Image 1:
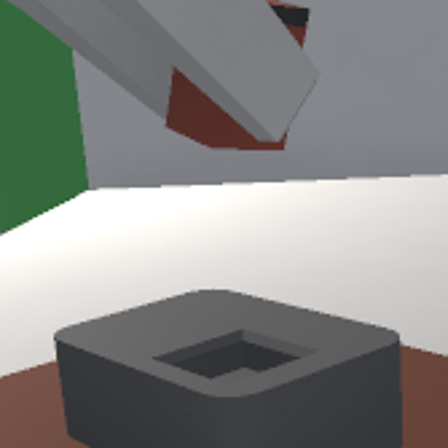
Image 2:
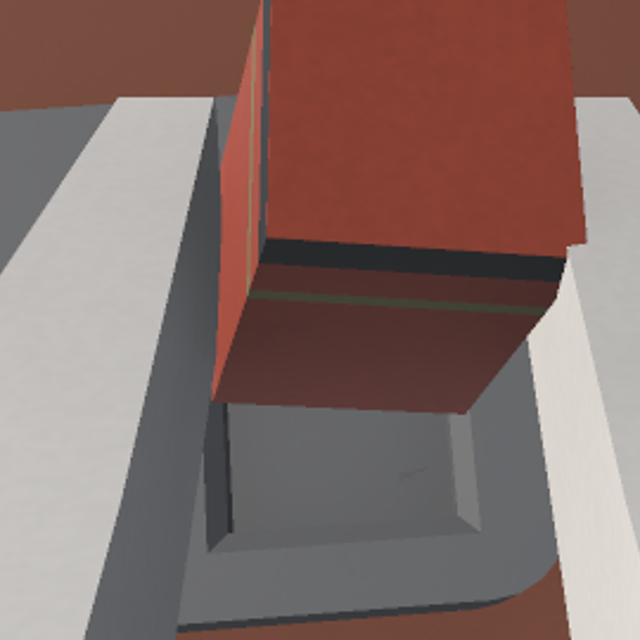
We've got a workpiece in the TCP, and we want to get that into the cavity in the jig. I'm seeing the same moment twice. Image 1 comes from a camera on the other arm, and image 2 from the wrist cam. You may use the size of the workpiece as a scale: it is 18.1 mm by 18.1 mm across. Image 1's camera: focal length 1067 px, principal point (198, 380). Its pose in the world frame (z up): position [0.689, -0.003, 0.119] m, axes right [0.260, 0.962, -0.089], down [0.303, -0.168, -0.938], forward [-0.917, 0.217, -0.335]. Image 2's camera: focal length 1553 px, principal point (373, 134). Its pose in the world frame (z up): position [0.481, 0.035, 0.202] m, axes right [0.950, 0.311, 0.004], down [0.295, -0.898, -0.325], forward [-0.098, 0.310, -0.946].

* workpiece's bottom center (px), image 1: (224, 138)
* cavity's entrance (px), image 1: (234, 354)
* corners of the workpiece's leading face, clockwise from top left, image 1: (165, 127), (234, 129), (284, 150), (212, 149)
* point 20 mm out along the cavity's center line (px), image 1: (227, 267)
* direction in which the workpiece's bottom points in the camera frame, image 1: [-0.15, 0.90, 0.40]
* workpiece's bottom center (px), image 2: (339, 289)
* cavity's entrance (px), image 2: (335, 406)
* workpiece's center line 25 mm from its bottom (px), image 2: (413, 129)
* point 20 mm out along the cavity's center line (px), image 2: (330, 370)
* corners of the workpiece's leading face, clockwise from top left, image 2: (219, 169), (454, 187), (465, 414), (211, 402)
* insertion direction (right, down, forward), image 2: [0.00, 0.33, 0.95]
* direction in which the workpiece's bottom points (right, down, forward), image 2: [-0.19, 0.46, 0.86]
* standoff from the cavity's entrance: 48 mm
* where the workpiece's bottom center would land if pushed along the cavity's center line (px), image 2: (347, 397)
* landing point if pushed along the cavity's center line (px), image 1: (241, 354)
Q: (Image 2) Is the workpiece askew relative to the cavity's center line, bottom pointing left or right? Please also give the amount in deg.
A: left, 11.0 degrees
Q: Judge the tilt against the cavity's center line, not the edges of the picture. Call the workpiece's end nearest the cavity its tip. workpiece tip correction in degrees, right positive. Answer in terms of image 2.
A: 11.0
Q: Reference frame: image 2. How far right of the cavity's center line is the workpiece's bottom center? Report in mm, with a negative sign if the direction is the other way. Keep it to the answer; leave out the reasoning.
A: +1
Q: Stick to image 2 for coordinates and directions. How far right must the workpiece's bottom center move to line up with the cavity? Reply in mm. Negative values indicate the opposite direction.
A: -1
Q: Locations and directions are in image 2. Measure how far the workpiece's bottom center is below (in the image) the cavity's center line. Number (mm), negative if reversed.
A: -1
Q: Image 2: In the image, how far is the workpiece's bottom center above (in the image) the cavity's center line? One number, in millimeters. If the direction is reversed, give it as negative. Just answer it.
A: +1
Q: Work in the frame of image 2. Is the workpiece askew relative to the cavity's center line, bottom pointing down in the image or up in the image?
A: down
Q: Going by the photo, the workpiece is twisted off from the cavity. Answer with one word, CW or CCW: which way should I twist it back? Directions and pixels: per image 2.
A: CCW
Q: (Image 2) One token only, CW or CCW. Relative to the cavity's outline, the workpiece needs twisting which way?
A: CCW
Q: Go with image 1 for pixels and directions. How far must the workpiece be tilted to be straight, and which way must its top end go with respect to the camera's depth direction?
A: 4.2 degrees, top end away from the camera
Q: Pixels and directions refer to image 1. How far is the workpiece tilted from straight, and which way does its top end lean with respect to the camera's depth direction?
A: 4.2 degrees, top end toward the camera
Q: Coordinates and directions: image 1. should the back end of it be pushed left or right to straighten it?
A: left
